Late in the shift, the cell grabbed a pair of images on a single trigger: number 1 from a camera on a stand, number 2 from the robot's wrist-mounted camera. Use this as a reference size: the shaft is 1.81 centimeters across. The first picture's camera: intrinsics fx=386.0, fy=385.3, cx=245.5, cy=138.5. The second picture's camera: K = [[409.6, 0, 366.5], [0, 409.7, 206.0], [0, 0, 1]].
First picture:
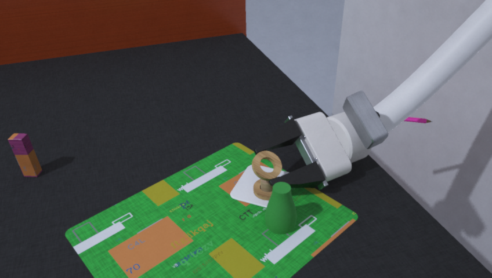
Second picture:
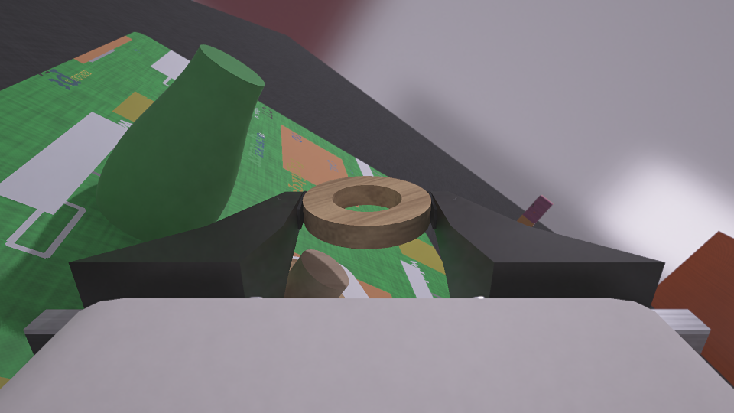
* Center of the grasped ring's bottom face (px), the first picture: (265, 166)
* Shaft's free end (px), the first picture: (267, 179)
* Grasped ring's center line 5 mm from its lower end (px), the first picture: (267, 165)
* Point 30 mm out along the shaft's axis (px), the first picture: (267, 161)
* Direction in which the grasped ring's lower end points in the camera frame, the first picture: [-0.28, 0.42, 0.86]
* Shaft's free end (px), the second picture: (325, 268)
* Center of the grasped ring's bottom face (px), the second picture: (366, 218)
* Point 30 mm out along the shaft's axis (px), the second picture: (379, 197)
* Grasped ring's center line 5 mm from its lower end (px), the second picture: (366, 203)
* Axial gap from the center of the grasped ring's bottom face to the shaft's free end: 21.4 mm
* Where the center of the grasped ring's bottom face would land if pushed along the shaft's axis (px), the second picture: (329, 267)
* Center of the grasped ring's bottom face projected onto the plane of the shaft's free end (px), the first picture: (265, 179)
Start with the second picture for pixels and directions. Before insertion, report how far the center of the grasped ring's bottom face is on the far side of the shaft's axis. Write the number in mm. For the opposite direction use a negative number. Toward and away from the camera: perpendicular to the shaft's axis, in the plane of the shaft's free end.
2.2
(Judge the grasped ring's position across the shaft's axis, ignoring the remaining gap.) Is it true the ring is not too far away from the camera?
No
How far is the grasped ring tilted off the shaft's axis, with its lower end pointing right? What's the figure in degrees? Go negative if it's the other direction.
33
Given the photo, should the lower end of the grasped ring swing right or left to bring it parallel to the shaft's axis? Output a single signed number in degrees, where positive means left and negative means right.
33
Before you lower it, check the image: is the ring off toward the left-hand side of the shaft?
No
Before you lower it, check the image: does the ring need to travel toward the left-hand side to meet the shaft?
Yes
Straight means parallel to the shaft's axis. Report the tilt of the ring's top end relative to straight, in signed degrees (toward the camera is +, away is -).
+11°
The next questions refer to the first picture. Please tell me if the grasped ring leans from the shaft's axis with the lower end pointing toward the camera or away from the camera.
Away
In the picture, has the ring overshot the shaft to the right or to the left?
It has overshot to the left.
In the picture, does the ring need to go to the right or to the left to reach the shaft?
It needs to go to the right.
